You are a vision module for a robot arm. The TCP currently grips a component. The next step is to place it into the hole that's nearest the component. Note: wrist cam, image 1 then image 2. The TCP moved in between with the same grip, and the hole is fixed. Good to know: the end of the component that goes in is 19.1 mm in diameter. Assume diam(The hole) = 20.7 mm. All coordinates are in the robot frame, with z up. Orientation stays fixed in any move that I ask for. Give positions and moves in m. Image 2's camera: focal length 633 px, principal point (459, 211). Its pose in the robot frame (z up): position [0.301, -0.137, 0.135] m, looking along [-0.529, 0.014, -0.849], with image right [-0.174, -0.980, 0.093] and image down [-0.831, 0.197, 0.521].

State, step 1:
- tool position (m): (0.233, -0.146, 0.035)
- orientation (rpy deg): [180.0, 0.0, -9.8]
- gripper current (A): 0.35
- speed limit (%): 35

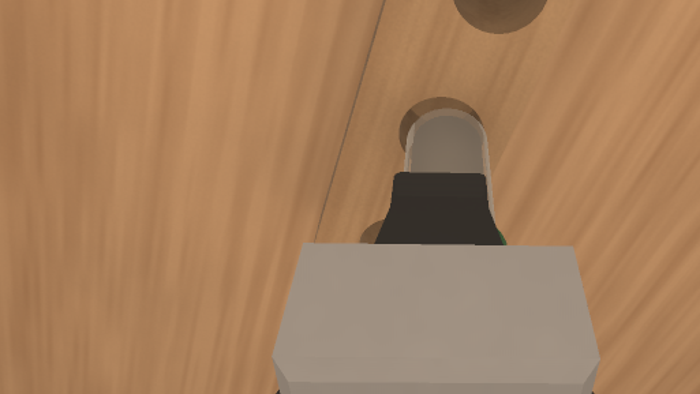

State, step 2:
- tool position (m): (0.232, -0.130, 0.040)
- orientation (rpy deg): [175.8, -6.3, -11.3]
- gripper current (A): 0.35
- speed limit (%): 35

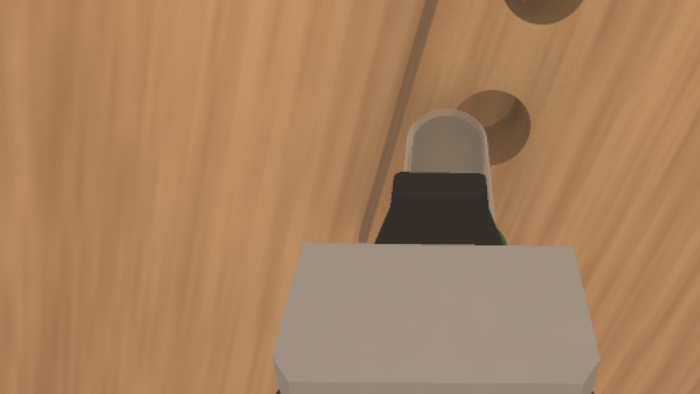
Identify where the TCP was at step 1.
(0.233, -0.146, 0.035)
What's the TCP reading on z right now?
0.040 m
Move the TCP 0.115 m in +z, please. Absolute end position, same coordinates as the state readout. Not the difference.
(0.232, -0.130, 0.155)
